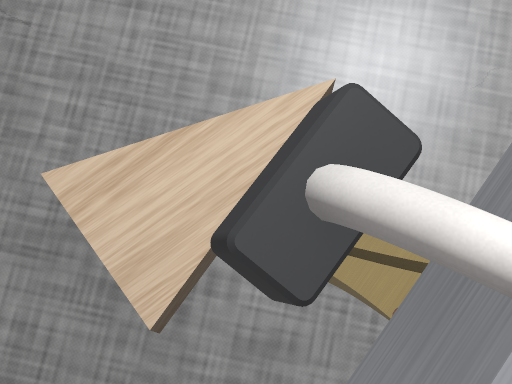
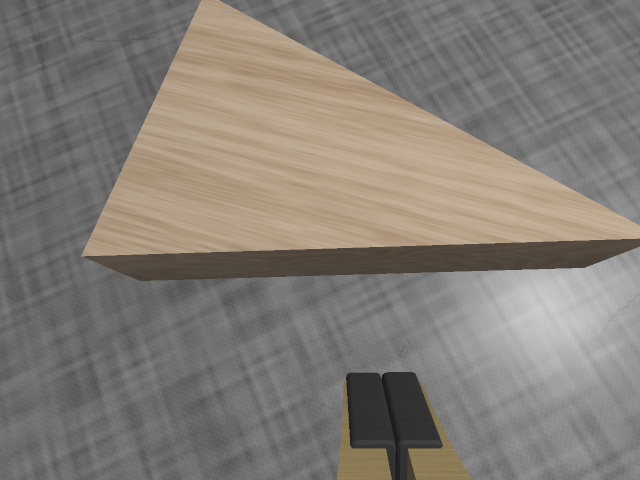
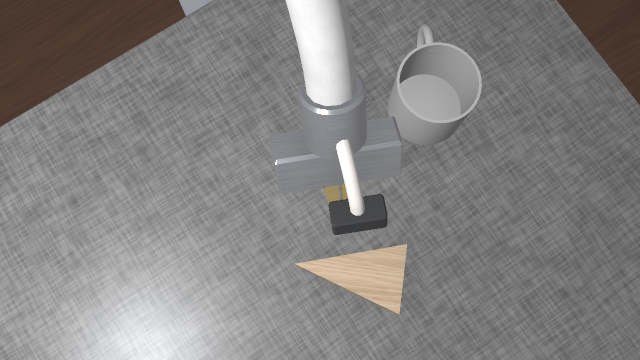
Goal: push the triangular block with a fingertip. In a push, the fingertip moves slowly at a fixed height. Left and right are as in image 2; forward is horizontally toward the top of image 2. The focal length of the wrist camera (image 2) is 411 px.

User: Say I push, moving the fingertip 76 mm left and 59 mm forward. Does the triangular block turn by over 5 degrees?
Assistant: Yes
